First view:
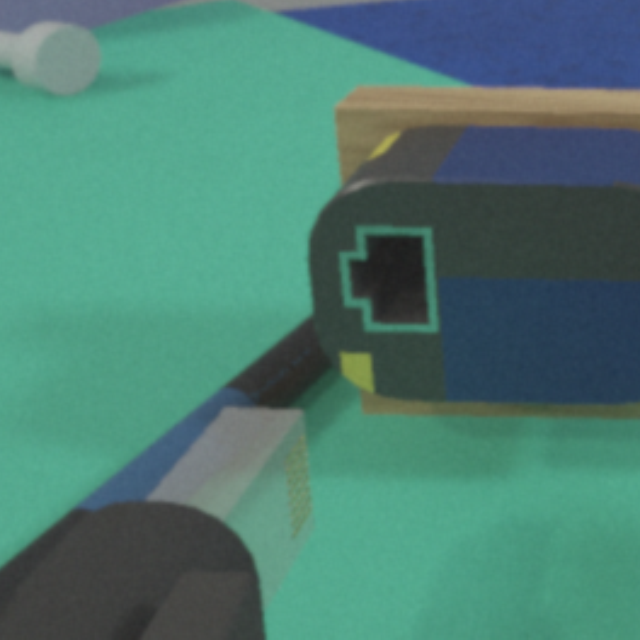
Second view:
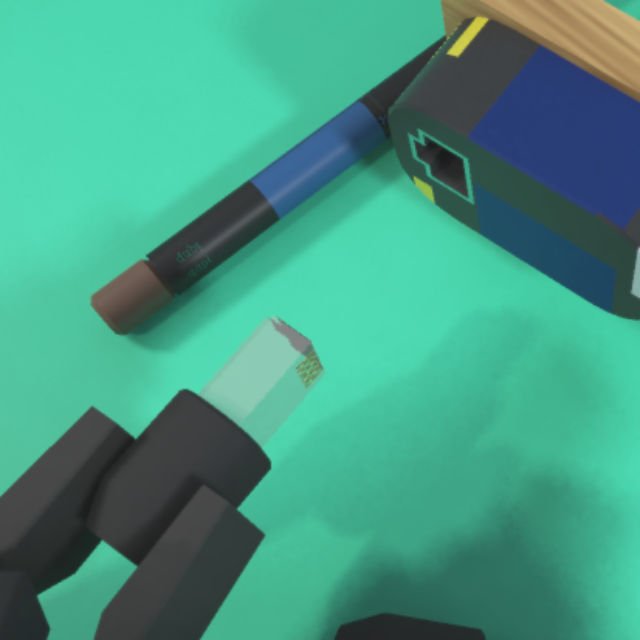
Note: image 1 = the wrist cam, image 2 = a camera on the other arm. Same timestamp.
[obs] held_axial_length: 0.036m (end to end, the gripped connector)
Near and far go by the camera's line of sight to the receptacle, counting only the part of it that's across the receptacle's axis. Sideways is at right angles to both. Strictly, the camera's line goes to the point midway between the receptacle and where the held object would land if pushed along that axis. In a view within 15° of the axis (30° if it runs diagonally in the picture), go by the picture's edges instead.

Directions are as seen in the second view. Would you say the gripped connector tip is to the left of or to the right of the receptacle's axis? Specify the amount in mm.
0 mm
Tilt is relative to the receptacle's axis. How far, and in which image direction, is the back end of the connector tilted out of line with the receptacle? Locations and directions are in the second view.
2° to the left
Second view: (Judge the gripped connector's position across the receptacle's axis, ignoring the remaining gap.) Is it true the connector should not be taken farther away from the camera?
No
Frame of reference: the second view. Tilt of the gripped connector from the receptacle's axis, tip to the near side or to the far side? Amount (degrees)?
1 degree to the far side
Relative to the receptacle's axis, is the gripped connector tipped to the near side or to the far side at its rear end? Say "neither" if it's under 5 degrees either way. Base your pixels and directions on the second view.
neither
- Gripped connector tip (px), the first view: (272, 466)
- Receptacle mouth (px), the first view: (397, 279)
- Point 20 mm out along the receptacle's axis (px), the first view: (335, 379)
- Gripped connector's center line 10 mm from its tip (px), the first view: (210, 553)
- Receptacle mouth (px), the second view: (446, 167)
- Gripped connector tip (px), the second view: (301, 344)
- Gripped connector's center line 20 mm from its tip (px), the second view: (204, 455)
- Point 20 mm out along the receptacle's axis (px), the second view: (365, 269)
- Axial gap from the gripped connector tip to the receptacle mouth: 34 mm
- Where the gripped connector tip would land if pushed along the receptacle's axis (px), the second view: (446, 163)
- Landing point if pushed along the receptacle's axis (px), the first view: (397, 269)
